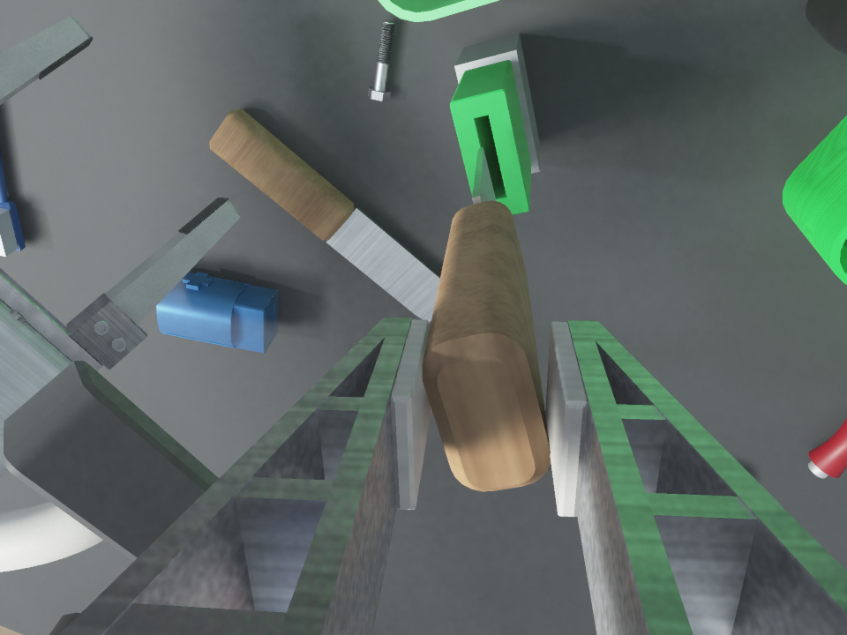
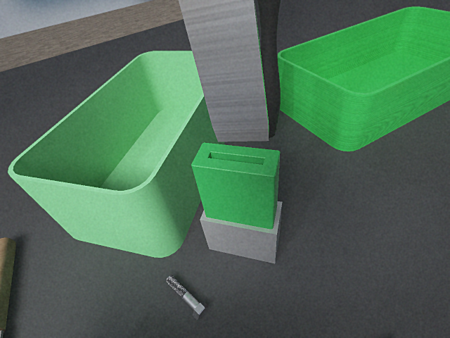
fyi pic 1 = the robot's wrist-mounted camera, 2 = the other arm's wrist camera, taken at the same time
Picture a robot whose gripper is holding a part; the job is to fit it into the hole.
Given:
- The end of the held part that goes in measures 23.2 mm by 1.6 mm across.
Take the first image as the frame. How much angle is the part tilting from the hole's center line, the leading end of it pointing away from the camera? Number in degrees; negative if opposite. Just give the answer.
9

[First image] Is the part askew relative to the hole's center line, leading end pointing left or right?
left

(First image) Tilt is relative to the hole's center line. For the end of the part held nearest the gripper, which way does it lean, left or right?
right

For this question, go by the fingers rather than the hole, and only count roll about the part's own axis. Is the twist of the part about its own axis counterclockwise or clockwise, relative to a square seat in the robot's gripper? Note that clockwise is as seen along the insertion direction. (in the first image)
counterclockwise

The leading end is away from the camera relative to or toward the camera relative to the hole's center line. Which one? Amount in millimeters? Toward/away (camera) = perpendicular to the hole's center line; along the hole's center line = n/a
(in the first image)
away, 3.9 mm

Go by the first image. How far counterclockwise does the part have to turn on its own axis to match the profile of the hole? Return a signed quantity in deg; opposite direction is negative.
-1
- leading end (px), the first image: (490, 184)
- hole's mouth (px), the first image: (491, 159)
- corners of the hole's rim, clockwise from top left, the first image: (474, 118), (488, 115), (506, 197), (493, 199)
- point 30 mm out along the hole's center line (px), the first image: (483, 196)
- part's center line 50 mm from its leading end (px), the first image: (490, 234)
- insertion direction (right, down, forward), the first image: [0.15, -0.53, 0.84]
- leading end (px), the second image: (242, 140)
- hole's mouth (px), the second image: (235, 157)
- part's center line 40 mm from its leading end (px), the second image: (223, 38)
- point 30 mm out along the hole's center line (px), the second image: (229, 99)
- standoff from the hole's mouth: 10.6 mm
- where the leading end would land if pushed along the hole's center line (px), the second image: (244, 159)
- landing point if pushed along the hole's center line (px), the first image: (493, 172)

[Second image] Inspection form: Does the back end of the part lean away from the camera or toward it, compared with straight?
The back end leans 7° away from the camera.

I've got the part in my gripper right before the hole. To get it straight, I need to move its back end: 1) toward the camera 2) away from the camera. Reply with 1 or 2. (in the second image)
1
